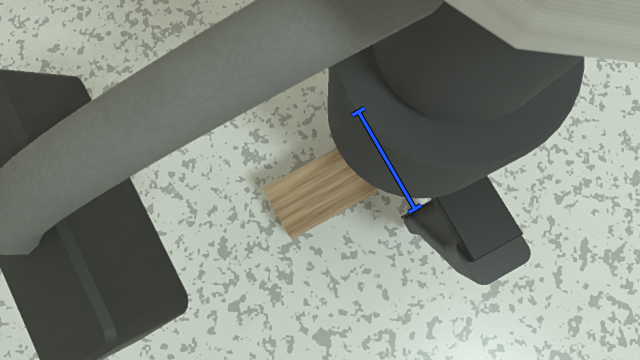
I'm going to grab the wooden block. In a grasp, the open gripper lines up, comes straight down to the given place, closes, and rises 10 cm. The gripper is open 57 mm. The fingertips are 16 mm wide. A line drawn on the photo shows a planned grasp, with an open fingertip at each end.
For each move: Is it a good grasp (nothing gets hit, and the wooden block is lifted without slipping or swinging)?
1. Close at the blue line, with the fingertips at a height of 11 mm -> No.
